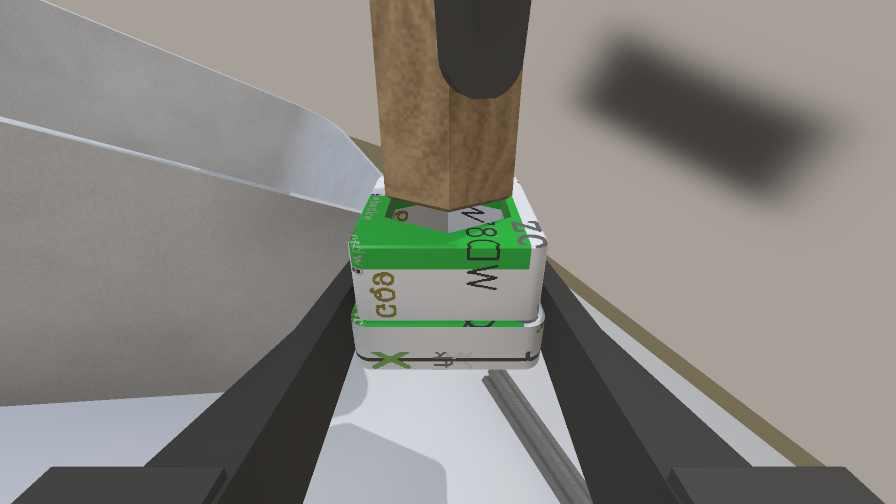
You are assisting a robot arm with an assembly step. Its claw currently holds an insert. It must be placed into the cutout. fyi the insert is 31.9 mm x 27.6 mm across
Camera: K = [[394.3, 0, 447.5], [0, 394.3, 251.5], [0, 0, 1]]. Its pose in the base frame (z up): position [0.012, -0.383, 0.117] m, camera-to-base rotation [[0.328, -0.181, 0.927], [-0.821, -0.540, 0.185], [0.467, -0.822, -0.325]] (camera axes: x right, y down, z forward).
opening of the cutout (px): [448, 203]
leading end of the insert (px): [448, 188]
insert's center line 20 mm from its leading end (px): [448, 98]
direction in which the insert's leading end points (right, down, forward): [0.00, 0.88, 0.48]
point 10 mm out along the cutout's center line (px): [448, 162]
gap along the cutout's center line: 4 mm
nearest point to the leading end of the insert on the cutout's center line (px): [448, 188]
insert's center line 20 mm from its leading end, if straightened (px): [448, 98]
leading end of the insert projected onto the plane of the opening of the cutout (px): [448, 203]

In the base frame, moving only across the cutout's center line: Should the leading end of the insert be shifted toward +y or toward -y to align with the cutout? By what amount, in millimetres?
0 mm

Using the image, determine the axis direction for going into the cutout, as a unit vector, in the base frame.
[0.29, -0.38, -0.88]

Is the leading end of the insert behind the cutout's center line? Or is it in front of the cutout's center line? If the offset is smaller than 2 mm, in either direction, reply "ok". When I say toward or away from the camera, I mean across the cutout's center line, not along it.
ok

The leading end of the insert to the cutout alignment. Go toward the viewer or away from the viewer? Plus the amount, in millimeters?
0 mm

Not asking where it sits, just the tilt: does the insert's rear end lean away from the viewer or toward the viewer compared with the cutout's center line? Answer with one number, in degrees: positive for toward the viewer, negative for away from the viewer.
0

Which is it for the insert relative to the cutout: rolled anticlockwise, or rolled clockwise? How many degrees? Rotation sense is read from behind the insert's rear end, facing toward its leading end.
0 degrees

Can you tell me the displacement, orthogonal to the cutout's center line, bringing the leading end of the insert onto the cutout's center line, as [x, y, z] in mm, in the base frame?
[-0.1, 0.1, -0.1]
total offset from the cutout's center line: 0 mm
